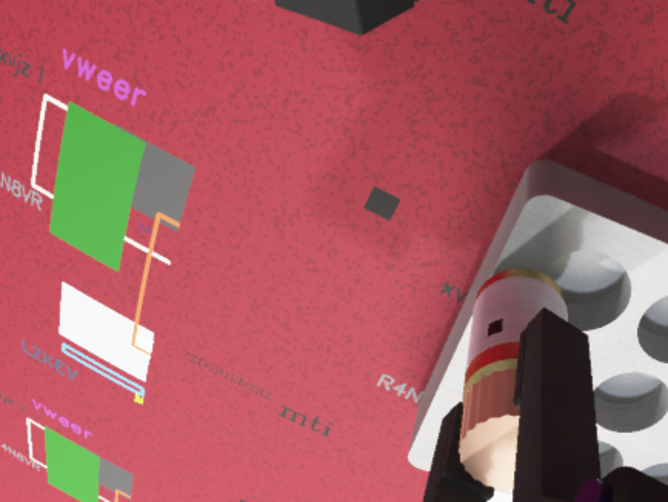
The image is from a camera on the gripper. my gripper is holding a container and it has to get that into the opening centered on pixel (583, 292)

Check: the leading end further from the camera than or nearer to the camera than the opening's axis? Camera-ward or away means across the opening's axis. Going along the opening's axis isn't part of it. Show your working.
Leading end at [520, 303], opening at [583, 292]
Gap along the axis ≈ 1.9 mm
Pushed straight in, it lands at [520, 298]
Its miss has a component of 4.1 px further from the camera
Scale that way ≈ 3.54 px/mm
Offset = 4.1 / 3.54 = 1.2 mm
=> further
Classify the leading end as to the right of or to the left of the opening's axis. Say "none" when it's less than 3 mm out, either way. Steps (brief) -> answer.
Leading end at [520, 303], opening at [583, 292]
Gap along the axis ≈ 1.9 mm
Pushed straight in, it lands at [520, 298]
Its miss has a component of 63.1 px to the left
Scale that way ≈ 4.26 px/mm
Offset = 63.1 / 4.26 = 14.8 mm
=> left
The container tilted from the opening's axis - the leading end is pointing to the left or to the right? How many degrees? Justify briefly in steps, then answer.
Leading end at [520, 303]
30 mm back along its center line: [518, 389]
If it were straight, that would be at [517, 390]
The difference has a component of 0.5 px to the right
At about 5.11 px/mm, that's 0.5 / 5.11 = 0.1 mm
Its tail end leans asin(0.1 / 30) = 0° that way
=> 0 degrees
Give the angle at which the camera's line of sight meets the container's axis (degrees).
34 degrees
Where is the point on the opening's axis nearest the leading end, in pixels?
[584, 297]
